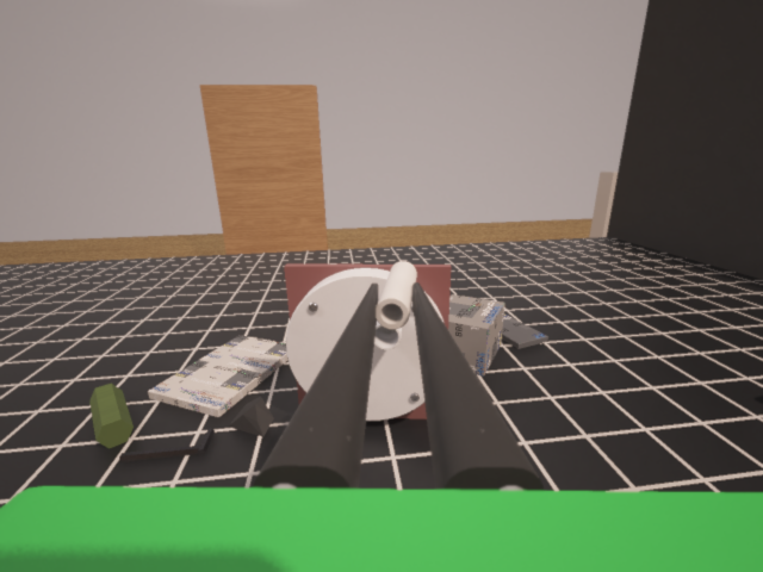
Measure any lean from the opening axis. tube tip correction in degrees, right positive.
-3
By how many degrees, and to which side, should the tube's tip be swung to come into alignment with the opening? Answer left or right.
3 degrees, left
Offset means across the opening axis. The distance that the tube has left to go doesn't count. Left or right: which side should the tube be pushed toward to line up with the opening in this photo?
left
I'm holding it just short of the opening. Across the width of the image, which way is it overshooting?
To the right.
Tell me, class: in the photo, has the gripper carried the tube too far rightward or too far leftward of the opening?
It has carried it too far rightward.
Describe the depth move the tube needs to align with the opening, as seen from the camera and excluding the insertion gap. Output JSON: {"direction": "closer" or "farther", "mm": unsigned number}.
{"direction": "farther", "mm": 38.2}
